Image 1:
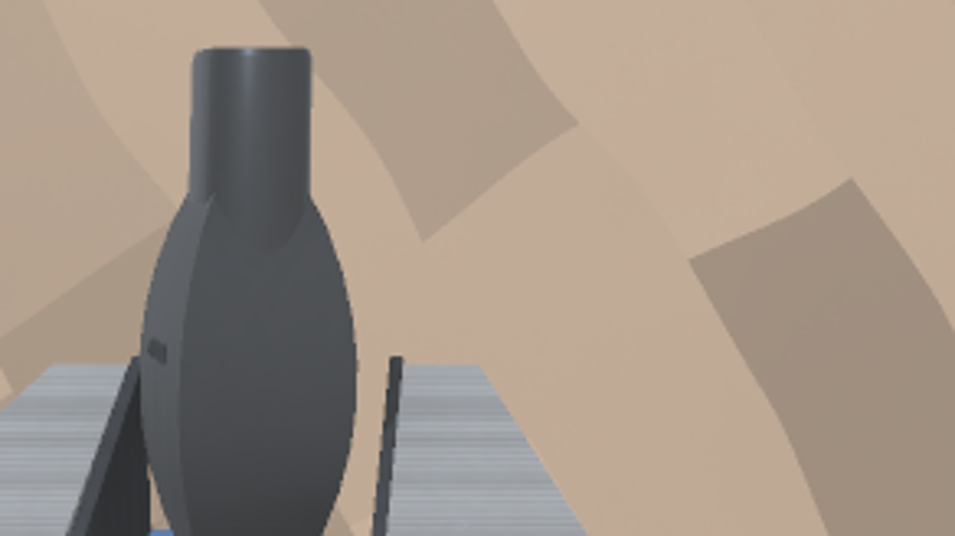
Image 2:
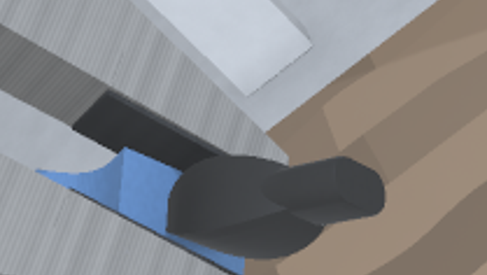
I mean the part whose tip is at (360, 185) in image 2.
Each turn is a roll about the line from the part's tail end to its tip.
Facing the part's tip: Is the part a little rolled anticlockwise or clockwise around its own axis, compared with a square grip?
Anticlockwise

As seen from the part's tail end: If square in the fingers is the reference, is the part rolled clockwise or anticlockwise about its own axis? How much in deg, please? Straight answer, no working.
Clockwise, 18°

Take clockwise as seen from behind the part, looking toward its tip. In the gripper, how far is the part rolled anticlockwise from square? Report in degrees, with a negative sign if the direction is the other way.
-18

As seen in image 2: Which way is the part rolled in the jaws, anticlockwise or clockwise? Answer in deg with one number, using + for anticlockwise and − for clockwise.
18
